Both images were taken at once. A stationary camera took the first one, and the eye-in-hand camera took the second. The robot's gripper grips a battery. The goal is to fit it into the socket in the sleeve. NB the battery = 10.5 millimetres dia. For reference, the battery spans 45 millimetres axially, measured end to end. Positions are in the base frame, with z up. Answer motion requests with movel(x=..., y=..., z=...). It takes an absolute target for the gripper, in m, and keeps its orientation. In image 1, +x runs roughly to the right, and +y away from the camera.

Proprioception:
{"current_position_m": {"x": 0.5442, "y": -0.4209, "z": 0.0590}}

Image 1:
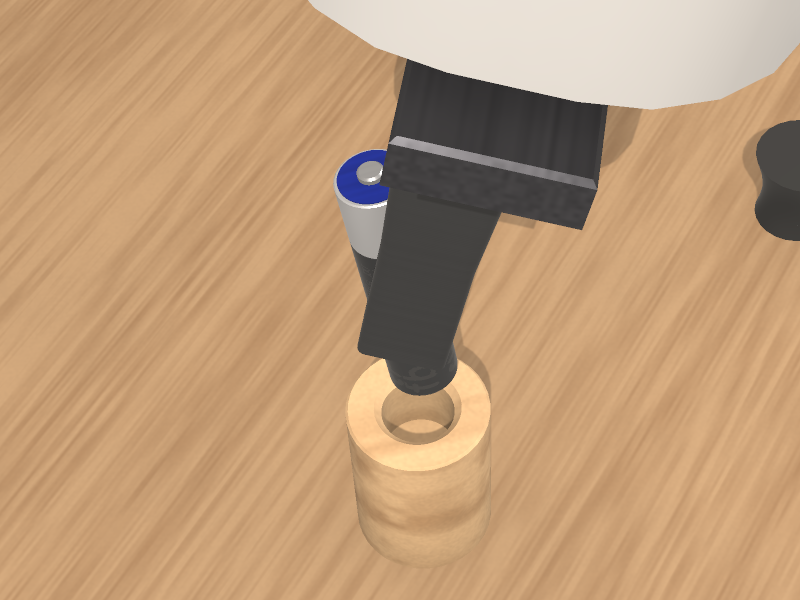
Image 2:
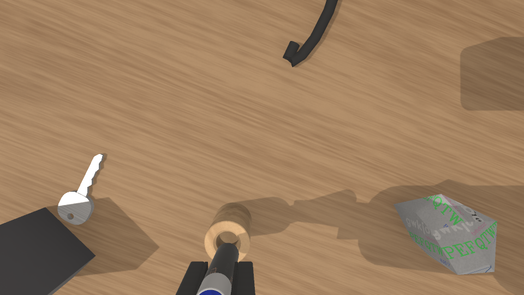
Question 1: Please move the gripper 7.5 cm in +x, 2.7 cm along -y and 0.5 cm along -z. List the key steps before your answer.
Now at {"x": 0.5442, "y": -0.4209, "z": 0.0590}
Move by {"x": 0.0750, "y": -0.0270, "z": -0.0050}
x: 0.5442 + 0.0750 = 0.6192
y: -0.4209 - 0.0270 = -0.4479
z: 0.0590 - 0.0050 = 0.0540
Answer: movel(x=0.6192, y=-0.4479, z=0.0540)
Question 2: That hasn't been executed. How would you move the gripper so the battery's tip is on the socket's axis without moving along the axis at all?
movel(x=0.5428, y=-0.4220, z=0.0590)
